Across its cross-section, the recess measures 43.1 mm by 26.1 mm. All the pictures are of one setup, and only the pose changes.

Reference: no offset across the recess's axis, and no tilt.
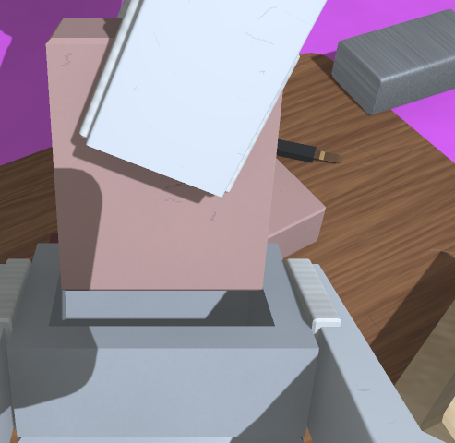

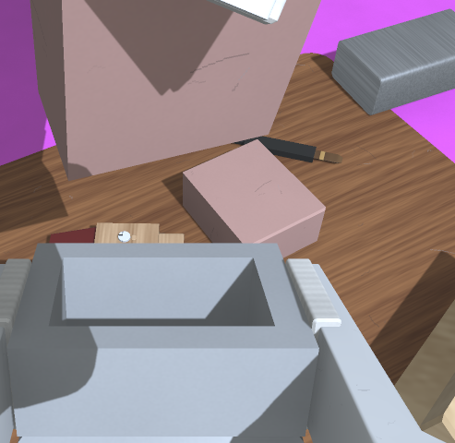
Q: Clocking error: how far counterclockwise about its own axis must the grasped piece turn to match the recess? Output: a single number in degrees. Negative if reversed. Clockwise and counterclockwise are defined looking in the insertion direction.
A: -20

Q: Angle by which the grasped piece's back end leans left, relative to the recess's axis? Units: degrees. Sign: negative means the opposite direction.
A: -5

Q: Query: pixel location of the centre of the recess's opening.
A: (159, 288)

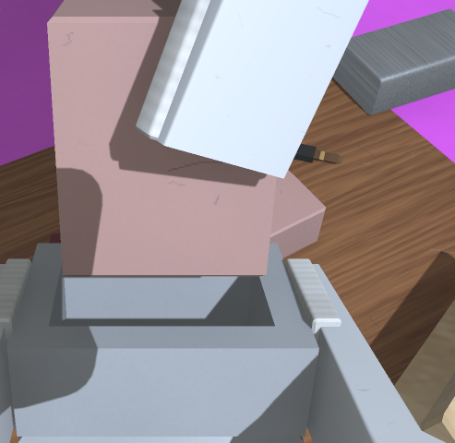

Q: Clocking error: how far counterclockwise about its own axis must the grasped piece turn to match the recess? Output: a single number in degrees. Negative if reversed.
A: 0

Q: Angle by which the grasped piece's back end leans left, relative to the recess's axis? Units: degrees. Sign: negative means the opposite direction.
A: 0

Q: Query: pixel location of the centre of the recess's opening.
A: (159, 288)

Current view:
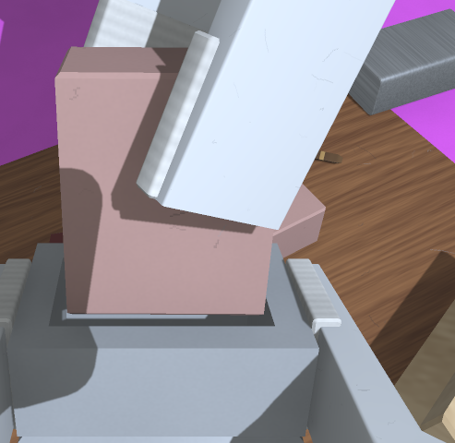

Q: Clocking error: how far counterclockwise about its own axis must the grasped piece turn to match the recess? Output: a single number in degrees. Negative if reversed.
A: 0

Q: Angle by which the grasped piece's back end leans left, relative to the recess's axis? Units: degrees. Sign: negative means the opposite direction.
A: 0

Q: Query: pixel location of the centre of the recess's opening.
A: (159, 288)

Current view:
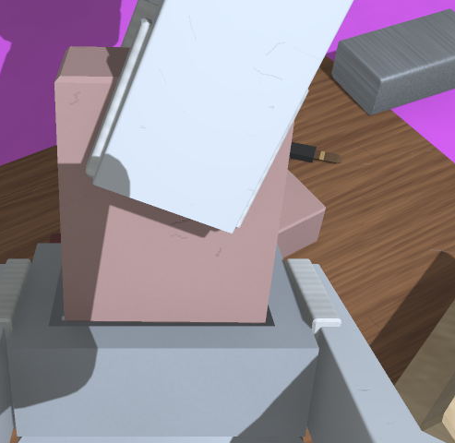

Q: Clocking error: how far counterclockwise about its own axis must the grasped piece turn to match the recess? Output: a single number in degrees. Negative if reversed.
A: -1

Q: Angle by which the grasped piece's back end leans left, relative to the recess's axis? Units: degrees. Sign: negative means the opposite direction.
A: -1

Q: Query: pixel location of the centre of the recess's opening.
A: (159, 288)
